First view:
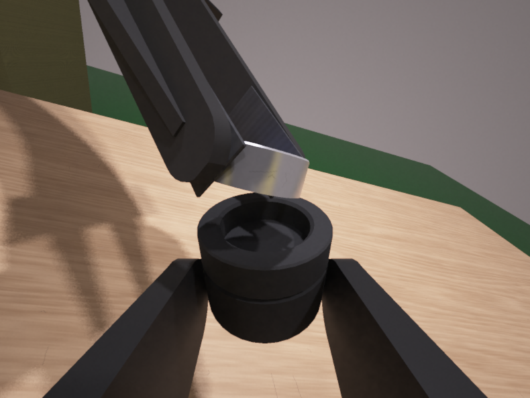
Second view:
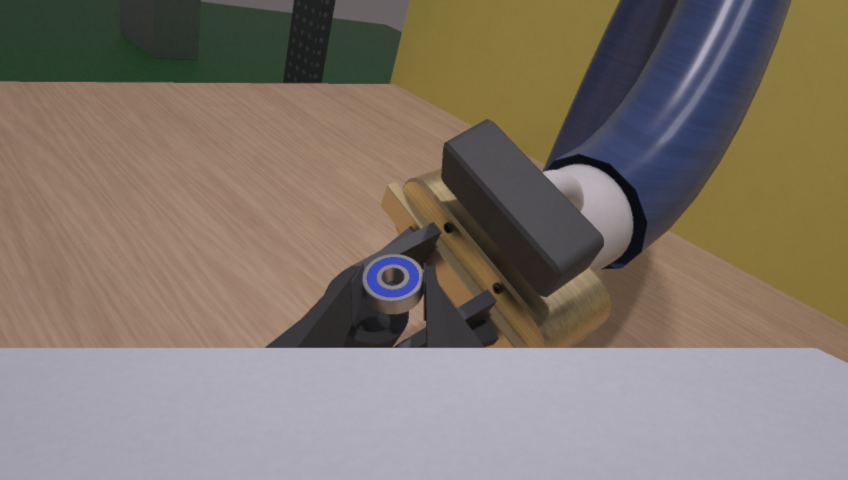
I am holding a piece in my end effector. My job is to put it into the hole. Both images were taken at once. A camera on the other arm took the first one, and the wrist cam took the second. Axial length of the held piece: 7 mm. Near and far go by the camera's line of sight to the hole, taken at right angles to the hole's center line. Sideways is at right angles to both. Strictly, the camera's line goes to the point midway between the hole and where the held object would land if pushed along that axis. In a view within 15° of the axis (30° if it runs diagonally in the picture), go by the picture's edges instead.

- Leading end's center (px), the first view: [248, 183]
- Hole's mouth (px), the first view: [265, 219]
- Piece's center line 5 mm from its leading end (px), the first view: [254, 158]
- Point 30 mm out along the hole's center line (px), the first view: [265, 76]
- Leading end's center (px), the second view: [393, 289]
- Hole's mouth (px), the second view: [368, 304]
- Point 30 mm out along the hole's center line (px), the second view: [397, 252]
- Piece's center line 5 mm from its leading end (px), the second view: [393, 280]
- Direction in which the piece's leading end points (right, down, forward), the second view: [0.00, 0.69, 0.72]
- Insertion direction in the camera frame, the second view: [-0.39, 0.64, 0.67]
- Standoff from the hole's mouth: 11.4 mm
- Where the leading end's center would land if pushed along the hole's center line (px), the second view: [382, 307]
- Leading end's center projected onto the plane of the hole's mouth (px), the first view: [250, 230]

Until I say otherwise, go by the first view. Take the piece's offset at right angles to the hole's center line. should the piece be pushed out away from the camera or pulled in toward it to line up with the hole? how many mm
pushed out away from the camera, 4.3 mm

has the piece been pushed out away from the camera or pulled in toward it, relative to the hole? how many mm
pulled in toward the camera, 4.3 mm

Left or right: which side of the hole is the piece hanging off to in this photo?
left

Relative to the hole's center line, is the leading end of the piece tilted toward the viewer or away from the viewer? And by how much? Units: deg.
Toward, 18°
